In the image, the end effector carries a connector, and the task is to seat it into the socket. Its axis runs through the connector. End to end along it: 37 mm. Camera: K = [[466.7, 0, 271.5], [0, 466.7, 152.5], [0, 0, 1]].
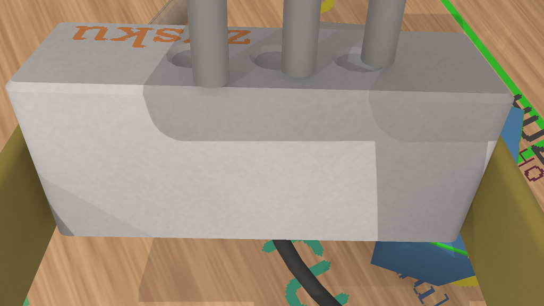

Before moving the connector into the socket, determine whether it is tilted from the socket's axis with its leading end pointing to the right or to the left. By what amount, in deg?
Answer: Right, 1°

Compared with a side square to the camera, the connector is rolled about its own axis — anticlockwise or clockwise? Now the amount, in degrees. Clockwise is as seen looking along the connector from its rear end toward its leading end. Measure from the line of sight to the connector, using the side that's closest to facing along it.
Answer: Anticlockwise, 21°

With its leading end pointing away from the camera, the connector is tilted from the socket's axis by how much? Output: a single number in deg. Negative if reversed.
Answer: -2

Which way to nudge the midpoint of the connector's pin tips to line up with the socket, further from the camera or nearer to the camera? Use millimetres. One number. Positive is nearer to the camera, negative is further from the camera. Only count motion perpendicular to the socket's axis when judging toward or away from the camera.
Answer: -4

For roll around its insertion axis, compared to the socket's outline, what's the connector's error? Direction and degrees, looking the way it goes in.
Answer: Counterclockwise 16°

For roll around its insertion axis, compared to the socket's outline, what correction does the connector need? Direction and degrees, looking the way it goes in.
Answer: Clockwise 16°
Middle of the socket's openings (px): (276, 56)
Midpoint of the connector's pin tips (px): (298, 69)
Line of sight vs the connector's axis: 63°
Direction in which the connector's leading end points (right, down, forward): [-0.02, 0.80, 0.60]
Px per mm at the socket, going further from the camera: 3.2
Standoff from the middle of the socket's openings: 0 mm
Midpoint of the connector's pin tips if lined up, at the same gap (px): (276, 54)
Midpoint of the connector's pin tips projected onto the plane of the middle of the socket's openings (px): (297, 72)
